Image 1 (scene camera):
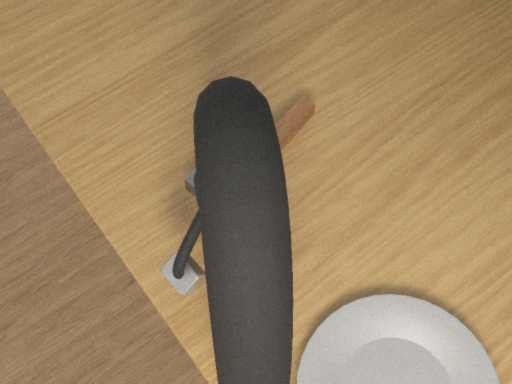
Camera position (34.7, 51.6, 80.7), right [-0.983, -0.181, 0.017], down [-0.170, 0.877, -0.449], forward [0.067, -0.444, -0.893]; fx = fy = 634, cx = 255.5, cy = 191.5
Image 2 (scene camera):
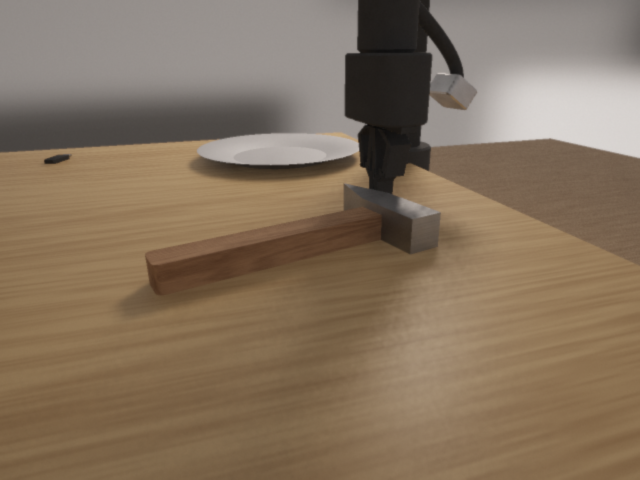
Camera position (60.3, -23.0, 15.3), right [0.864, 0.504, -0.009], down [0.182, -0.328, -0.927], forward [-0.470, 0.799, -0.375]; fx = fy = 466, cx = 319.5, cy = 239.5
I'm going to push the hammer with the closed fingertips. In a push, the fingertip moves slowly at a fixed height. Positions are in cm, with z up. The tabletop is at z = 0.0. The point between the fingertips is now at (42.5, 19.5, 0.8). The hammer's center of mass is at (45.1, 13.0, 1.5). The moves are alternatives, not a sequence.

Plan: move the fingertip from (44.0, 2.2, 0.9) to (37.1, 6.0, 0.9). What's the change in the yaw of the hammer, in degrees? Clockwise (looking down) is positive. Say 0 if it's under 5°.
29

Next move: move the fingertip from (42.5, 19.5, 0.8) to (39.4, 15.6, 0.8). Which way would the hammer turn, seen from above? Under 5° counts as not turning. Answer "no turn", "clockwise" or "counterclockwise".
counterclockwise

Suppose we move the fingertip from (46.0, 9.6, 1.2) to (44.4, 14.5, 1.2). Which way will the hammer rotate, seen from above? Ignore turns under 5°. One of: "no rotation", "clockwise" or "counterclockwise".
clockwise

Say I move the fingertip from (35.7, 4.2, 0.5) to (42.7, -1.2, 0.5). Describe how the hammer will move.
It slides, and turns counterclockwise by about 30° (seen from above).

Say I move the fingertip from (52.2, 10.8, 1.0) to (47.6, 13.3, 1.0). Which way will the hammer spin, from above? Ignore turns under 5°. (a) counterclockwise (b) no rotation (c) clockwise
a

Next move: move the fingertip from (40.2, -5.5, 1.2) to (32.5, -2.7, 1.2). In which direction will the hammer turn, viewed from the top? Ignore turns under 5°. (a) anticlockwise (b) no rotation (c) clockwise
c
